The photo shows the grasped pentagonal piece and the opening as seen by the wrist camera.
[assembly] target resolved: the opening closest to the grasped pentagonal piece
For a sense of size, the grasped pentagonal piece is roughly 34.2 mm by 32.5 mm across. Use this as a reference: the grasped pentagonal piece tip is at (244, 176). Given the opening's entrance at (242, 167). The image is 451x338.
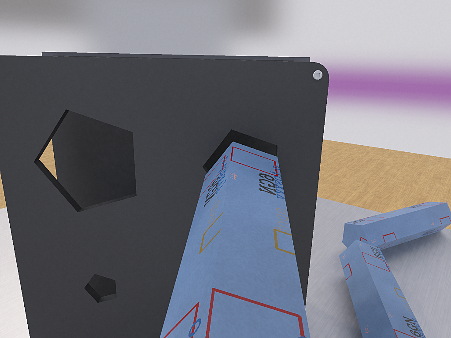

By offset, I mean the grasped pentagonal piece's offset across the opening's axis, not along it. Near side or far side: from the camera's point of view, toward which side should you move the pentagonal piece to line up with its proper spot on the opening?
Near side

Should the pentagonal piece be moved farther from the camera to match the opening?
No
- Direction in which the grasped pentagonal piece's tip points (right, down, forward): [0.07, -0.40, 0.91]
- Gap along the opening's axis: 9 mm
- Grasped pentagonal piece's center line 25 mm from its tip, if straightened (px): (245, 196)

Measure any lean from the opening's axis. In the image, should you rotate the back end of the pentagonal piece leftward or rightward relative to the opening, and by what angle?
Rightward, 2°
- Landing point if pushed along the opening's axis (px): (243, 171)
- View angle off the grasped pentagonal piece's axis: 25 degrees

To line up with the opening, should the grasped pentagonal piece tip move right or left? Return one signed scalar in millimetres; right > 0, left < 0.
0
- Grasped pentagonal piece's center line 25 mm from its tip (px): (243, 202)

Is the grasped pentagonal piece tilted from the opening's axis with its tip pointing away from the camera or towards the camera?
Towards

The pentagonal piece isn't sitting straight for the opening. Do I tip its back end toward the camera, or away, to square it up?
Toward
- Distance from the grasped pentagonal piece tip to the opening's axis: 2 mm
